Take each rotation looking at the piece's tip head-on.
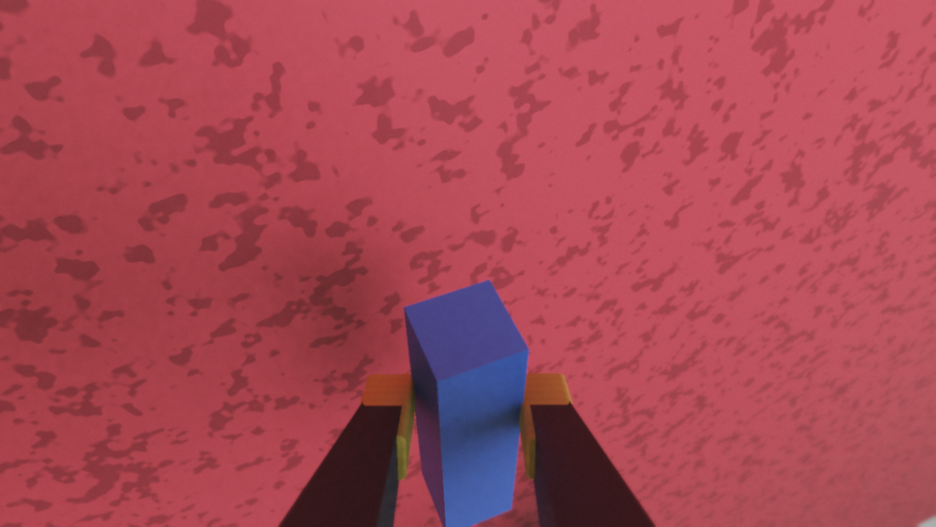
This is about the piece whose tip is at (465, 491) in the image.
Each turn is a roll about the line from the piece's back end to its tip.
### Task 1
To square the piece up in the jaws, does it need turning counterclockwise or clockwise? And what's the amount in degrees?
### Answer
counterclockwise, 22°

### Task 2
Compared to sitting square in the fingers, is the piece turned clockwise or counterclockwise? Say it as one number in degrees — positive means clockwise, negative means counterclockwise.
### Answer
22
